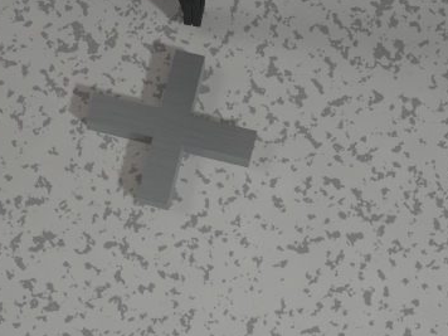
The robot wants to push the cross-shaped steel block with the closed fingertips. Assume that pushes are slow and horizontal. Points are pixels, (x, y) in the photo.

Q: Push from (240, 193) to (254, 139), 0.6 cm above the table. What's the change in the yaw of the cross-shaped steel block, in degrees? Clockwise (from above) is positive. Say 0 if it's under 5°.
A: -22
